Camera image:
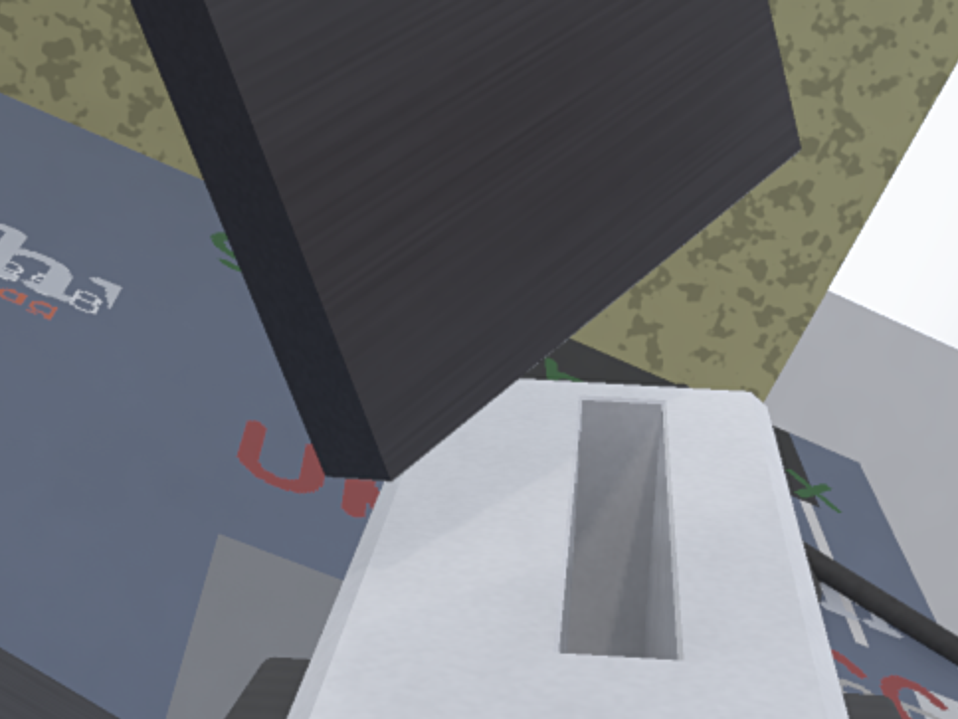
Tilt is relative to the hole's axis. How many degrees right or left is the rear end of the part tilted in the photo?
19° left.

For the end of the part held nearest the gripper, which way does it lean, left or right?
left

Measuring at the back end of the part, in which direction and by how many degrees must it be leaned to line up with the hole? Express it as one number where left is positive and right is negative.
-19°

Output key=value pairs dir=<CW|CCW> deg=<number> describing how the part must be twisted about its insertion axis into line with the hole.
dir=CCW deg=35

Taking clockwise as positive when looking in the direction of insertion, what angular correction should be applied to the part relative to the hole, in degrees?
-35°

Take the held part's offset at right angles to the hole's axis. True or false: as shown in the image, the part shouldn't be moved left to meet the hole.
True

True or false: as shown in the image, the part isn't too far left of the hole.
False

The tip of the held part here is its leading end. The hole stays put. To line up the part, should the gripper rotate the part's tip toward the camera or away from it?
Rotate the tip 8° toward the camera.
